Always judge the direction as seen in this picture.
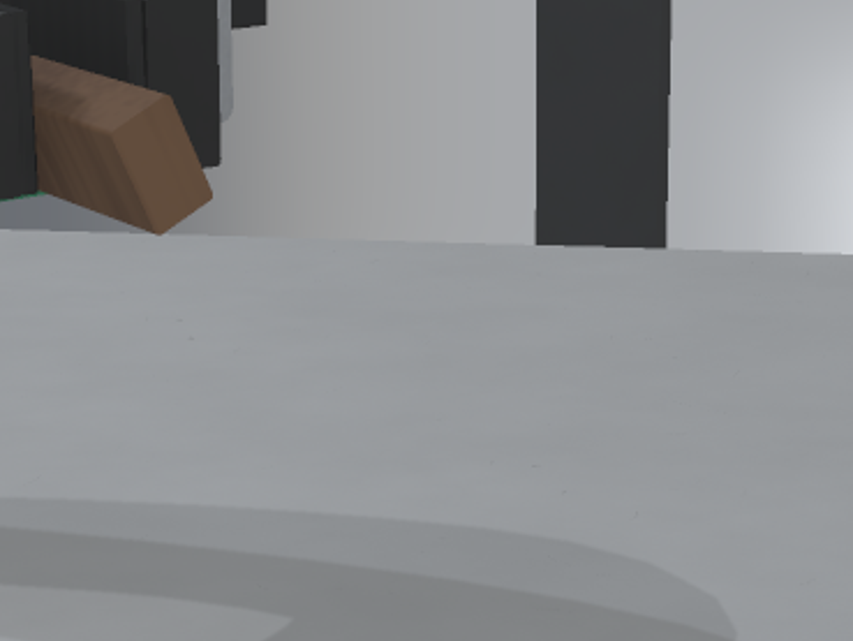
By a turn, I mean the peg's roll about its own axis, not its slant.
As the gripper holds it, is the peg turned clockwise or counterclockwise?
counterclockwise
